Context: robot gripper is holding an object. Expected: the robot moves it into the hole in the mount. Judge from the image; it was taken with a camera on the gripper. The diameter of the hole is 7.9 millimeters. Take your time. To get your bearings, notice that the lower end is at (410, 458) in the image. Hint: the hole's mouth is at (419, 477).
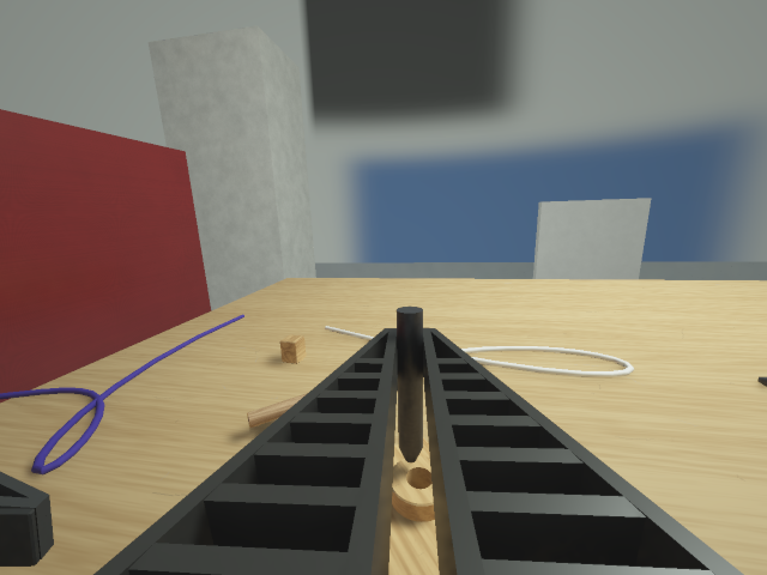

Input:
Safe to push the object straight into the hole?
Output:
No. Tilt the object's top 2° toward the viewer, pivoting on its lower end. Move the object 2.6 mm to the right and 4.0 mm toward the viewer. Then slide it straight in.

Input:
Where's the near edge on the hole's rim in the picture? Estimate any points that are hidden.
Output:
(419, 489)

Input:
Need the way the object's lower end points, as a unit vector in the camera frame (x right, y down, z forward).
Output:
[0.02, 0.98, 0.19]

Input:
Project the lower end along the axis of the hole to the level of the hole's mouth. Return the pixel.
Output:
(410, 466)

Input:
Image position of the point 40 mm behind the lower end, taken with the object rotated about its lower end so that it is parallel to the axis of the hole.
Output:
(409, 335)
